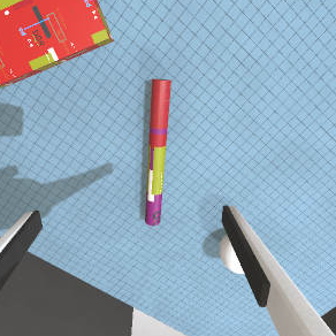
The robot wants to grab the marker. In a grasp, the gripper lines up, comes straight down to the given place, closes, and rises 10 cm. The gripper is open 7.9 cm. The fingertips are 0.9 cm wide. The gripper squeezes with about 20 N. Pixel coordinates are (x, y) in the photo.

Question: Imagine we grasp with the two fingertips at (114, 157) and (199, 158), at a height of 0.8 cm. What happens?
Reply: It's held firmly, and lifts cleanly.
